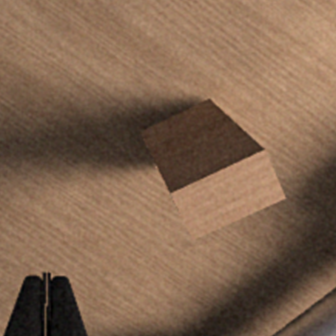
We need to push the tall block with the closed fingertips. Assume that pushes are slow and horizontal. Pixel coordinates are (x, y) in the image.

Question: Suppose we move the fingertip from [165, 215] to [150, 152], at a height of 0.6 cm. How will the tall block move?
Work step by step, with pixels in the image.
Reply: In the image, it goes mostly up.
The center of mass is at [202, 160]. Projected to the push's height, it's at [185, 137].
The push's line passes left of the center of mass.
Pushing up, left of the center of mass, turns it clockwise.
Answer: It slides, and turns clockwise by about 40° (seen from above).
